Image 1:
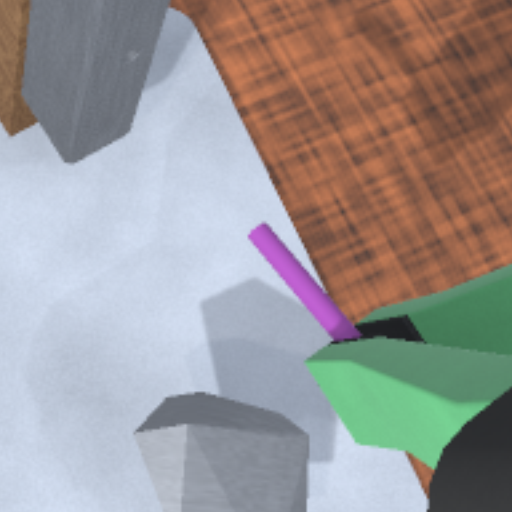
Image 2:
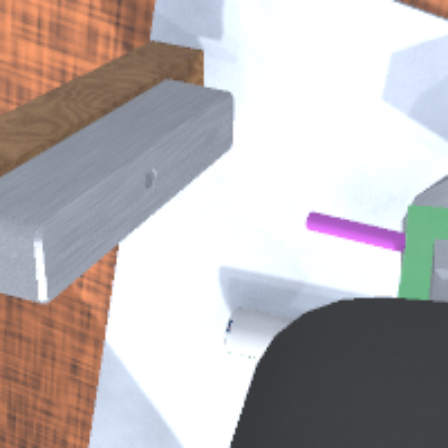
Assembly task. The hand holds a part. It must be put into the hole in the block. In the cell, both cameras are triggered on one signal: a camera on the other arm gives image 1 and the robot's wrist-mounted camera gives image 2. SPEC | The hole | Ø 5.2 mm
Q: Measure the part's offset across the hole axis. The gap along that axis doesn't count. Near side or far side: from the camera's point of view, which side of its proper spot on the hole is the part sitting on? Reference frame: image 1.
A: Near side
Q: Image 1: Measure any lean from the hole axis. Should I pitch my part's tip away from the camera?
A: No.
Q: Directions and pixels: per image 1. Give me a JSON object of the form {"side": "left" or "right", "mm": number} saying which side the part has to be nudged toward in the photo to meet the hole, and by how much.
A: {"side": "left", "mm": 1}
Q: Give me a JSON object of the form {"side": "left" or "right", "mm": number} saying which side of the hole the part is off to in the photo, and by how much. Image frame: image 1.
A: {"side": "right", "mm": 1}
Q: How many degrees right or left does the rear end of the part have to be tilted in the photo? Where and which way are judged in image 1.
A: 5° left.
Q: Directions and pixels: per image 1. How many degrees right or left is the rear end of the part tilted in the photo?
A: 5° right.
